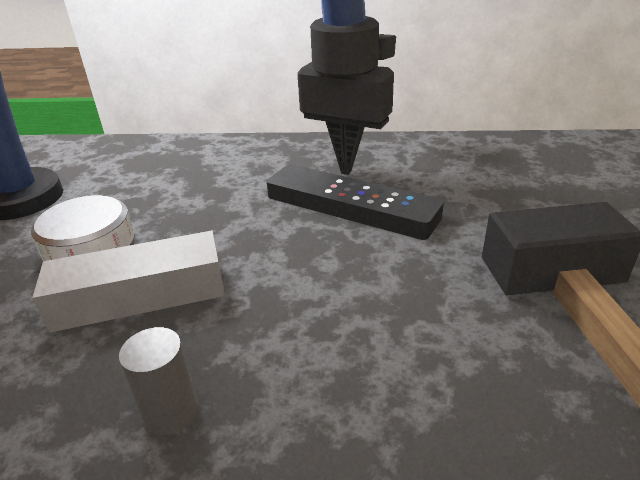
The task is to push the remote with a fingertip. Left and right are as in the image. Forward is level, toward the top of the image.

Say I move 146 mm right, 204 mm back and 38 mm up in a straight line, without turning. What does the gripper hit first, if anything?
The remote
